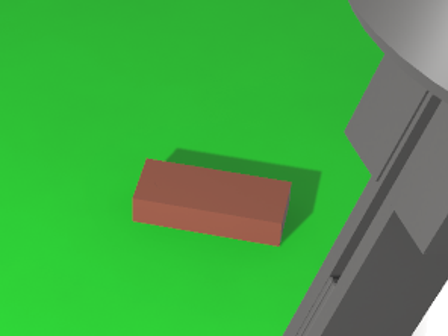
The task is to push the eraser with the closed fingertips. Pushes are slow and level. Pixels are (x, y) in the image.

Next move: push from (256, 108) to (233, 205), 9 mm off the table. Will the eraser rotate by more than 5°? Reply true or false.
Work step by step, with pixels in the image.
In the image, it goes mostly down.
The center of mass is at (211, 201).
The push's line passes right of the center of mass.
Pushing down, right of the center of mass, turns it clockwise.
Answer: true
